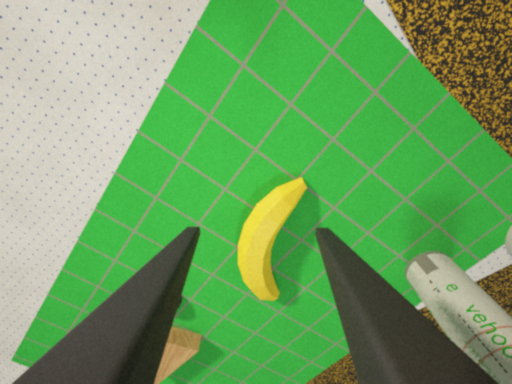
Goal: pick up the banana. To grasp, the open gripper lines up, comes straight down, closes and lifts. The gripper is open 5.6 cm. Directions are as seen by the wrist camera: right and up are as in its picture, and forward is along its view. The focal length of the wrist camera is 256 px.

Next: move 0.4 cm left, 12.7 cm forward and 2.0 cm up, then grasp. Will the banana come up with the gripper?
No
